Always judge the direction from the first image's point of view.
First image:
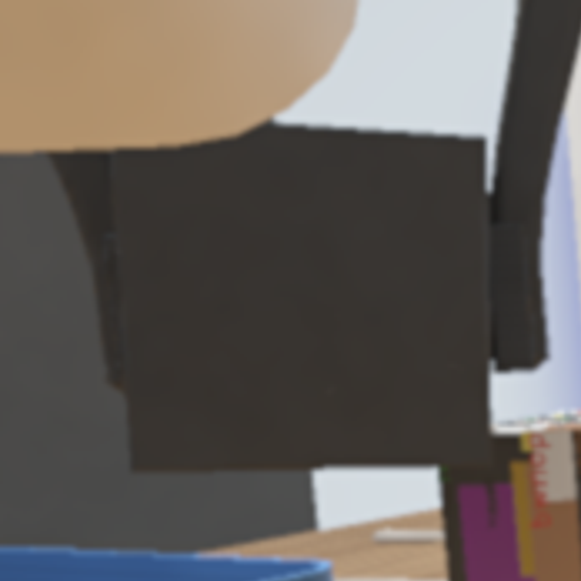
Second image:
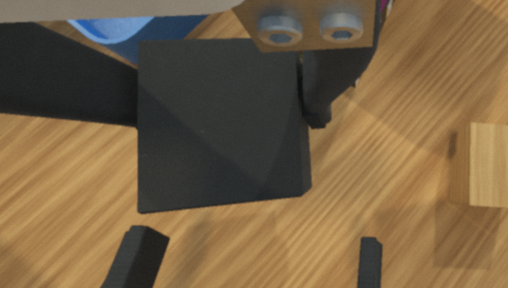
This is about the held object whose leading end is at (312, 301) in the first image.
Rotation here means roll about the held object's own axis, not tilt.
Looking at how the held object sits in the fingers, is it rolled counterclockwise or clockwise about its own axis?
clockwise

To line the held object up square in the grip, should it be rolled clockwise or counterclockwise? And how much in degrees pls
counterclockwise, 4.0°
